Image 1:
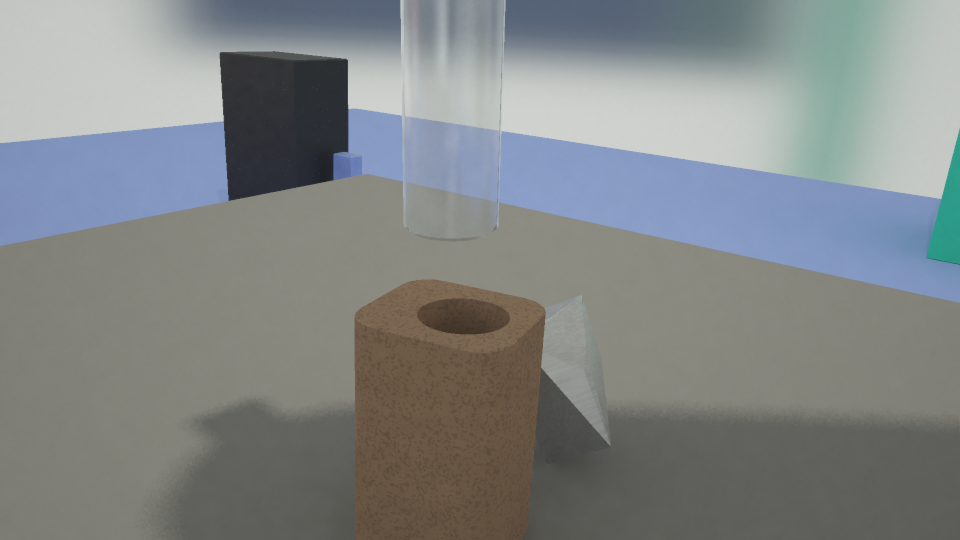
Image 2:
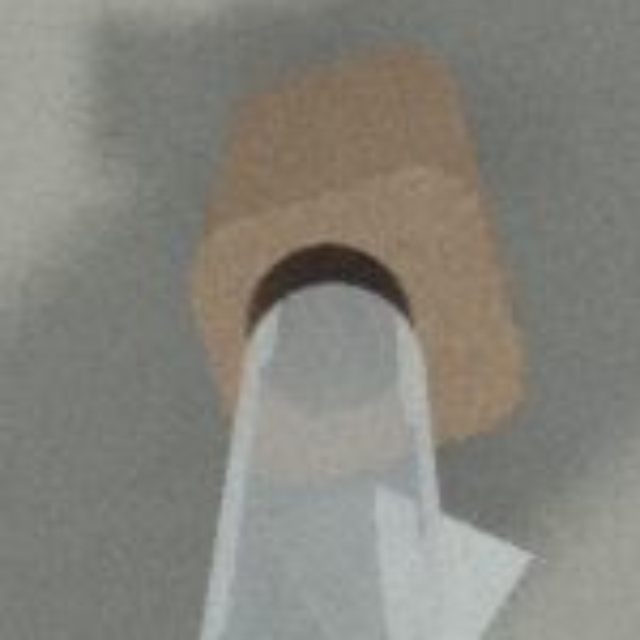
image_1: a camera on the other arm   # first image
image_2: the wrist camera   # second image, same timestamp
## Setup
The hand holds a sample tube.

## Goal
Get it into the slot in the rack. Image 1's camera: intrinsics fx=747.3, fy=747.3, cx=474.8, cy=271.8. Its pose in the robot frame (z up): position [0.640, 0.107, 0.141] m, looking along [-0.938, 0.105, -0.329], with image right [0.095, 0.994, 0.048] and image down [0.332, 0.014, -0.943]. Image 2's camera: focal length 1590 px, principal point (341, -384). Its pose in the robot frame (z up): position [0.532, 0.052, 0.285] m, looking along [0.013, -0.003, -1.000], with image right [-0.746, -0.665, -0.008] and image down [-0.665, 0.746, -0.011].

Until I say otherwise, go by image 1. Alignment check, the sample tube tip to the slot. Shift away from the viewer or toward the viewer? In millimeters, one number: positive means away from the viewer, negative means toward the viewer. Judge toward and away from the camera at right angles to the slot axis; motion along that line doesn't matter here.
2.7
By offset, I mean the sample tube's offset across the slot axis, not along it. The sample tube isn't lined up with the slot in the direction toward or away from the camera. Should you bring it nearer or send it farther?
Farther
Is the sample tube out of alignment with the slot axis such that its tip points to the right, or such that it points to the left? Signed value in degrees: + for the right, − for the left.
2
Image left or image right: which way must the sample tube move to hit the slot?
Image right
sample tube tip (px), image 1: (451, 227)
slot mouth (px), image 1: (463, 315)
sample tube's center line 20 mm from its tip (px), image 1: (451, 140)
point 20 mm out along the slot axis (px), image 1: (467, 236)
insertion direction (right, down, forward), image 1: [-0.05, 0.94, 0.33]
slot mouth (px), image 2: (329, 328)
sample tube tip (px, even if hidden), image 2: (333, 372)
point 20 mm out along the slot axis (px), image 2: (326, 400)
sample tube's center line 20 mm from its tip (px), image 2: (332, 451)
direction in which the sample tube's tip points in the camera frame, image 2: [0.01, 0.05, 1.00]
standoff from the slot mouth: 22.6 mm
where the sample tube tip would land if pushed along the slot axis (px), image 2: (336, 293)
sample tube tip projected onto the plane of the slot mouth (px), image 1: (447, 319)
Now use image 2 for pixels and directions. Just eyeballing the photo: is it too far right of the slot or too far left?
It's too far right.
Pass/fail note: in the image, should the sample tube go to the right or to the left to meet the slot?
To the left
